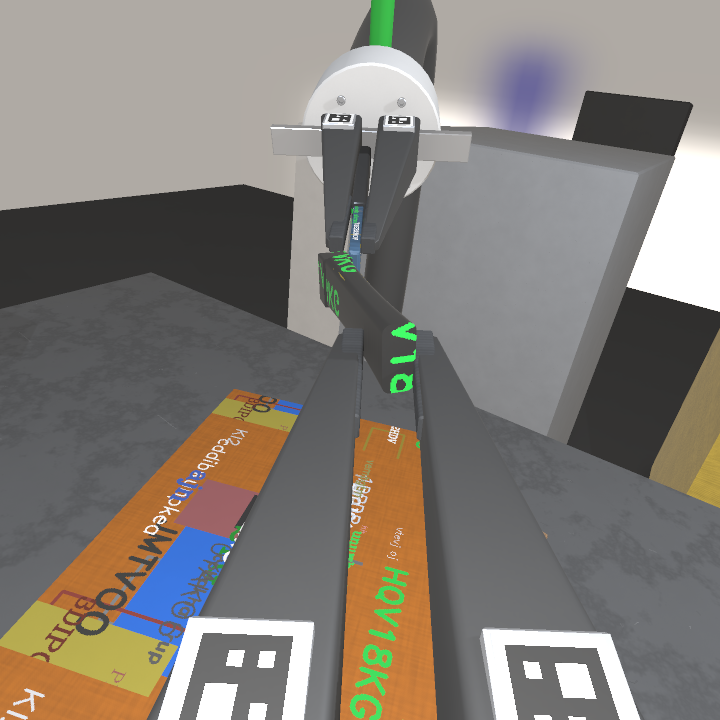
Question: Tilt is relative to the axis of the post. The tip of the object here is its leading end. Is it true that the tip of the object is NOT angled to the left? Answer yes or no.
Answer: no
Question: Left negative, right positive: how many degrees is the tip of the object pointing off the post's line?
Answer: -16°
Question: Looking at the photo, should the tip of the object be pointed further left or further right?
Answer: It should be pointed further right.
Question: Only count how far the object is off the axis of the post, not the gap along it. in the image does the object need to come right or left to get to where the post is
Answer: right
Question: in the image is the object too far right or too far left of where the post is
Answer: too far left
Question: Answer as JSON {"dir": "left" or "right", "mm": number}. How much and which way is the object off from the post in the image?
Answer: {"dir": "left", "mm": 8}
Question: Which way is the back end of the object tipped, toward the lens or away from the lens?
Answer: Toward the lens
